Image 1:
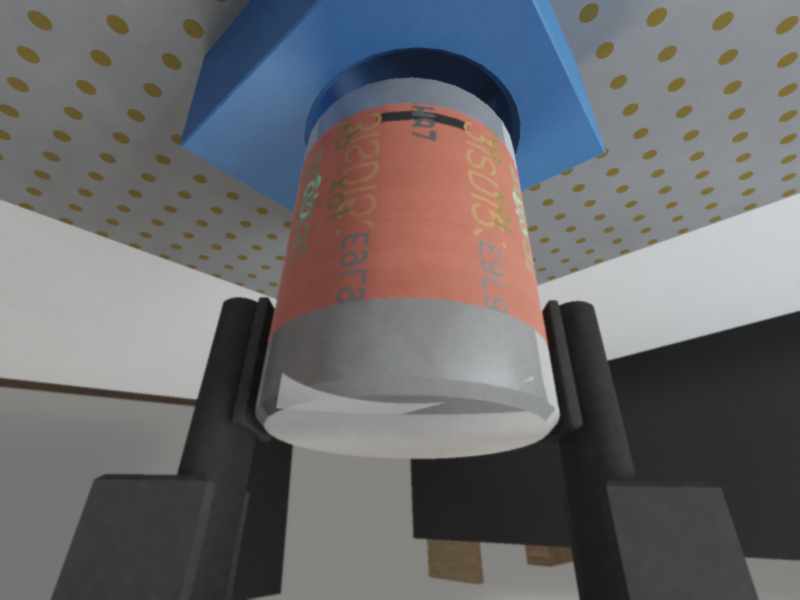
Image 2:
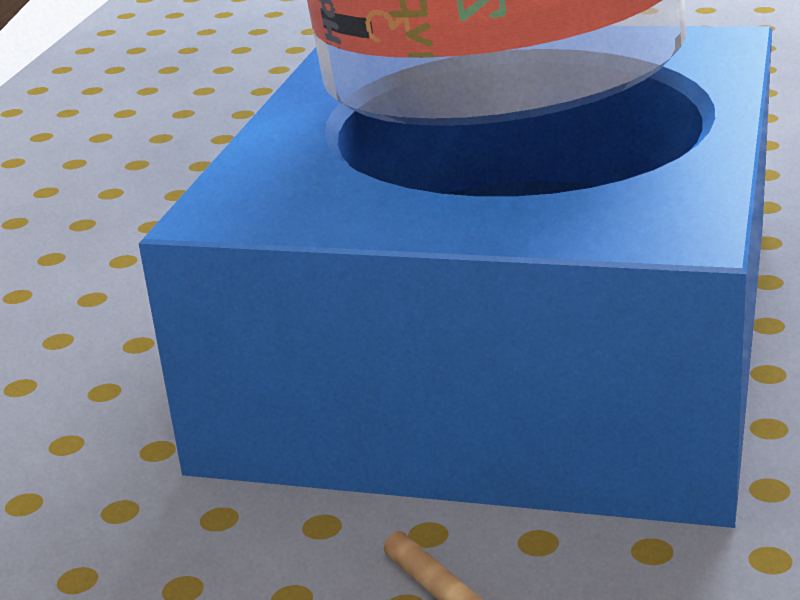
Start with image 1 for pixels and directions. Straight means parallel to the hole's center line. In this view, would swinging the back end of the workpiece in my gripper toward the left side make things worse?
Yes
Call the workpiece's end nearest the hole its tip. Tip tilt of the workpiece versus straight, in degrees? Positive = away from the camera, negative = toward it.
+4°
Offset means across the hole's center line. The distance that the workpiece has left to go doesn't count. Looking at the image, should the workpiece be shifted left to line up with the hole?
No
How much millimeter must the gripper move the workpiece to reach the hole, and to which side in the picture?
1.2 mm to the right
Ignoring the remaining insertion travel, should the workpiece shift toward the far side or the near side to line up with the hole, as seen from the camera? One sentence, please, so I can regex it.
It should shift toward the far side.
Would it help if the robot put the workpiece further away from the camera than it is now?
Yes
